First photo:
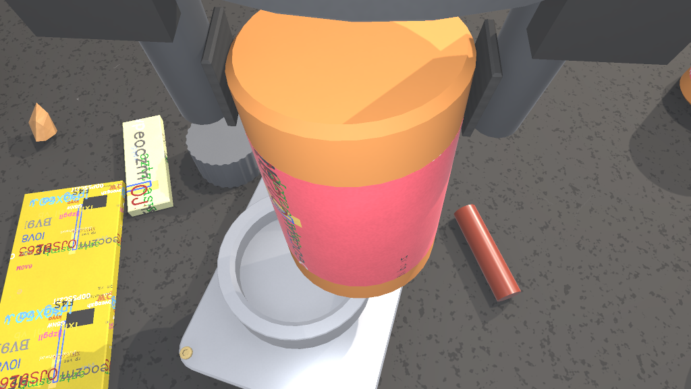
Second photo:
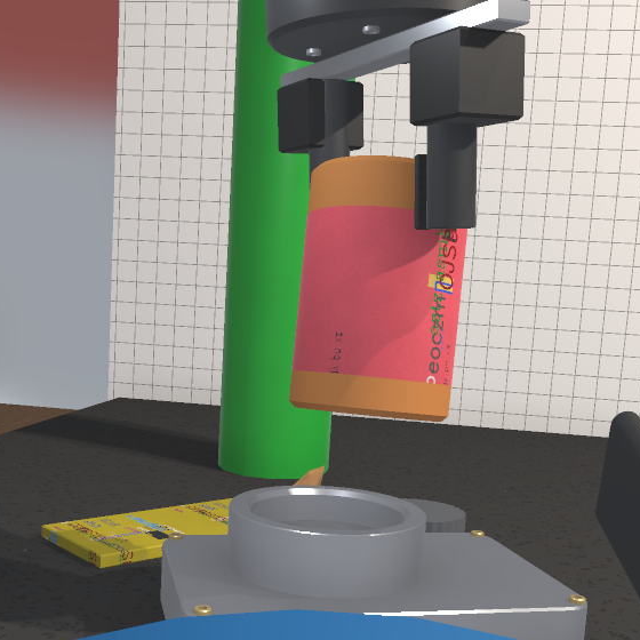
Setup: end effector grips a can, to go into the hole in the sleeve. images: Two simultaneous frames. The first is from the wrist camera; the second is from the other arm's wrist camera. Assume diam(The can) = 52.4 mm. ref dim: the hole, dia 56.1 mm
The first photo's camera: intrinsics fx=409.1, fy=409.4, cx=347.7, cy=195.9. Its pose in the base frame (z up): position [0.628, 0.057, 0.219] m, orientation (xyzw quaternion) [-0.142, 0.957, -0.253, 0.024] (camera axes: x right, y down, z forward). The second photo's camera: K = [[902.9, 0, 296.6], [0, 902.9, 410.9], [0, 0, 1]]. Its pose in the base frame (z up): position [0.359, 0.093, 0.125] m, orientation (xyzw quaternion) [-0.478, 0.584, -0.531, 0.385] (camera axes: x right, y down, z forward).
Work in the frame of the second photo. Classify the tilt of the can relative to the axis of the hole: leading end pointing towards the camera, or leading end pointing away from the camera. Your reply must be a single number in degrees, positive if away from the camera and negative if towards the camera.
-7
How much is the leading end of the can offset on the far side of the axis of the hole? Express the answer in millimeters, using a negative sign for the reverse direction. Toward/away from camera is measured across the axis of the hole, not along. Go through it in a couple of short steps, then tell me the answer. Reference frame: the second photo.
The second photo: leading end at [367, 414], hole at [327, 507]
The first photo: leading end at [360, 231], hole at [297, 257]
Let g be the gap along the axis, d the offset away from the second photo's camera, and s the offset to the right in the second photo
s ≈ 11.6 mm
In the second photo it looks 31.4 mm out along the axis: 0.97 g + 0.24 d = 31.4
In the first photo it looks 24.3 mm across the axis (right is positive): -0.64 d + 0.77 s = 24.3
Solving: g = 38.3 mm, d = -24.0 mm
So: -24.0
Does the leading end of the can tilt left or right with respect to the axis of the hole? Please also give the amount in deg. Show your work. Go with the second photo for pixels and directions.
Leading end at [367, 414]
50 mm back along its center line: [382, 262]
If it were straight, that would be at [378, 260]
The difference has a component of 5.0 px right
At about 3.09 px/mm, that's 5.0 / 3.09 = 1.6 mm
Its top leans asin(1.6 / 50) = 2° that way, so its leading end points left
So: Left, 2 degrees
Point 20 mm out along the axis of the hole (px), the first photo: [293, 239]
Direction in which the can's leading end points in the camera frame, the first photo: [0.06, 0.57, 0.82]
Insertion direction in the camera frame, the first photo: [-0.03, 0.49, 0.87]
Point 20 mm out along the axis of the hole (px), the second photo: [331, 453]
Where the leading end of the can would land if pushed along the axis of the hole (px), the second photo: [359, 527]
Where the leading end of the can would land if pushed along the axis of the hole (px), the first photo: [356, 267]
